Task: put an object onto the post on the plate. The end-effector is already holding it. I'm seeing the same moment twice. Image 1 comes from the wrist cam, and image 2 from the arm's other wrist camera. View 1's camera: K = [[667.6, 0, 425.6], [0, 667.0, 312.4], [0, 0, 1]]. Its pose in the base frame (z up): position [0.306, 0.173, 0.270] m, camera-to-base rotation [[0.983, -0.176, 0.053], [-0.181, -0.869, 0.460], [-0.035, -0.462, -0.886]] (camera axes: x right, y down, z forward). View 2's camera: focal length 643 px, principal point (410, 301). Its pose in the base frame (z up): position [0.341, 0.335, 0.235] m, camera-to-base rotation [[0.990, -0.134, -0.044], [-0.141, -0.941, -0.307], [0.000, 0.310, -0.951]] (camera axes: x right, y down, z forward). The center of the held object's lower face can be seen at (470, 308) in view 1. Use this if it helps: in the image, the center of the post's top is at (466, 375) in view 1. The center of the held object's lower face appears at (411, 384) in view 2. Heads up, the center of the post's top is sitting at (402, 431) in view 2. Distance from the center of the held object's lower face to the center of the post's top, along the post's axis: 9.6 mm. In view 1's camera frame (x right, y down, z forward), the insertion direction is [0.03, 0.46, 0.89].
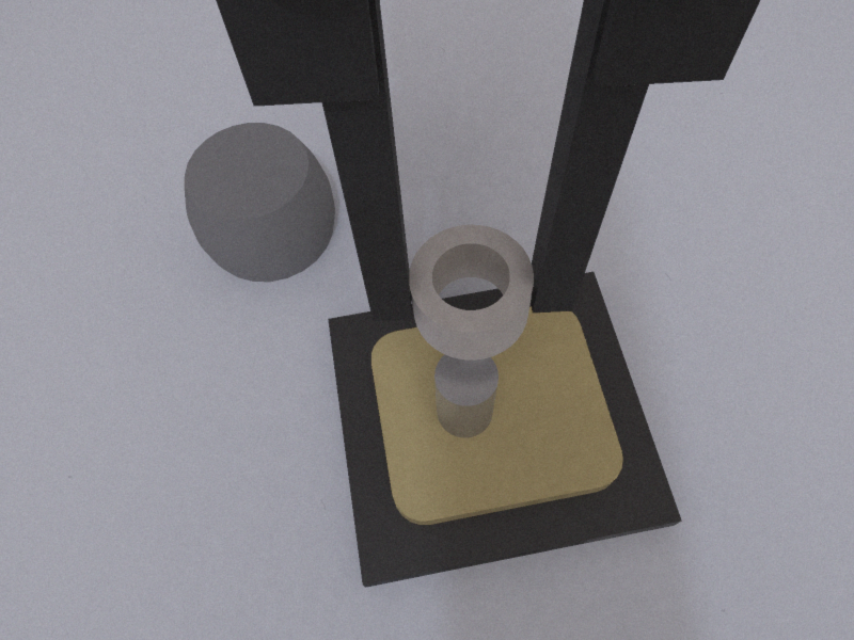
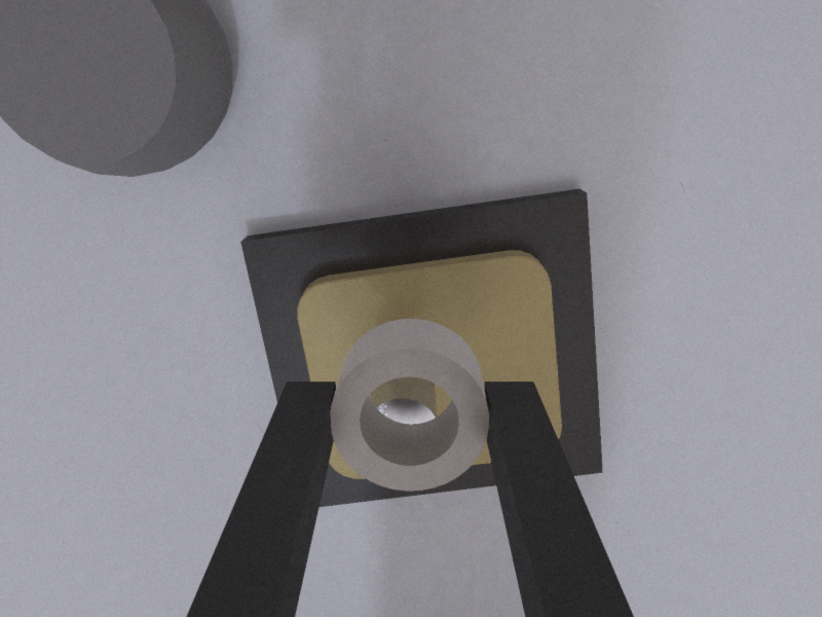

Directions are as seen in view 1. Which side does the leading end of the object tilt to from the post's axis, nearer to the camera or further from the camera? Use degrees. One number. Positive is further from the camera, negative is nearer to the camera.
0
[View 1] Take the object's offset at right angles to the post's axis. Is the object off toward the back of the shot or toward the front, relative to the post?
Toward the back
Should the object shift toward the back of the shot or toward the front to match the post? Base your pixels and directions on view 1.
Toward the front
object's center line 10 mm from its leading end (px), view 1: (470, 292)
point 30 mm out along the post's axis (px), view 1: (468, 333)
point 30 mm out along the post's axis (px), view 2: (400, 497)
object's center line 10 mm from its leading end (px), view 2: (410, 403)
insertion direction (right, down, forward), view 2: [0.00, -0.31, 0.95]
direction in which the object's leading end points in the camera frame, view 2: [0.02, -0.31, 0.95]
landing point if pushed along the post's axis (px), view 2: (411, 368)
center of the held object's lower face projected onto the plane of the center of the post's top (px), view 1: (470, 322)
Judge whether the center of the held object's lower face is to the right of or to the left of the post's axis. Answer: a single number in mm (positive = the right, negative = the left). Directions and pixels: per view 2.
2.2
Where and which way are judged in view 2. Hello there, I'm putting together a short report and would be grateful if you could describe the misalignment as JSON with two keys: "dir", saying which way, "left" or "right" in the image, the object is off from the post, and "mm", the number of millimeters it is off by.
{"dir": "right", "mm": 2.2}
